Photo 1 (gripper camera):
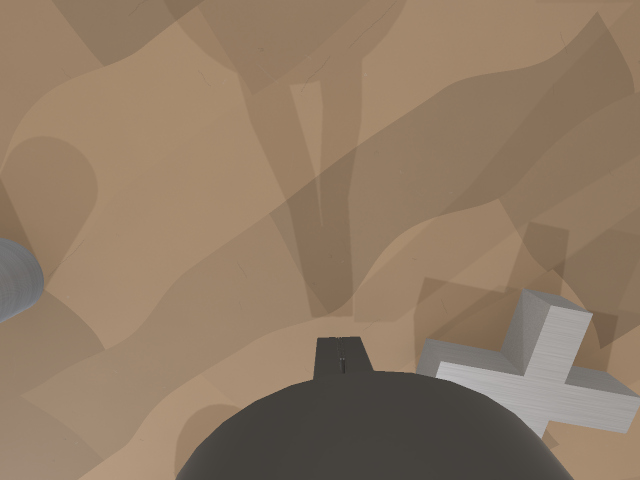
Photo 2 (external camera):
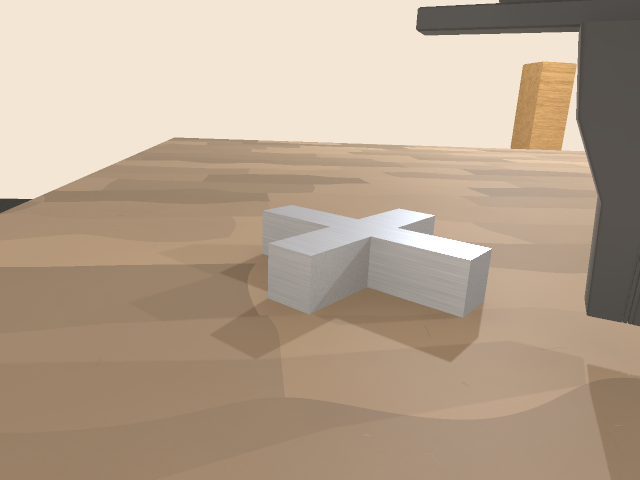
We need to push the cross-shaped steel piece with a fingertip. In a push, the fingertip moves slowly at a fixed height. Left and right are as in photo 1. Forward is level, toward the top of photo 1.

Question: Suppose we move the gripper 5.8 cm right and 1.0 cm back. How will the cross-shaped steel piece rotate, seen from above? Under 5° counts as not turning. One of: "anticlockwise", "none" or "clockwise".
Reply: none

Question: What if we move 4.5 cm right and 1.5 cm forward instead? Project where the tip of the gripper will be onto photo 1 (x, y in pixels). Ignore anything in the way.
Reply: [448, 318]

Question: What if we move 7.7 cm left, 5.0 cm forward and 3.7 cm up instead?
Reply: [74, 265]
